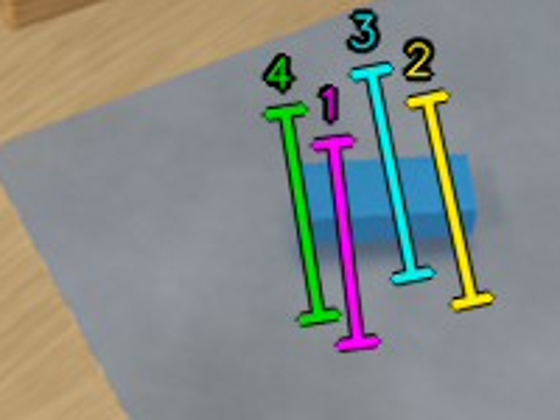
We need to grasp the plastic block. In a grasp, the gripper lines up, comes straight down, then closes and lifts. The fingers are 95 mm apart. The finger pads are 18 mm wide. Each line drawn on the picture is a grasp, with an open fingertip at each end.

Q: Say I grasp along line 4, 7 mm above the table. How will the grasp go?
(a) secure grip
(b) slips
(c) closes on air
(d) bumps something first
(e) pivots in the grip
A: a
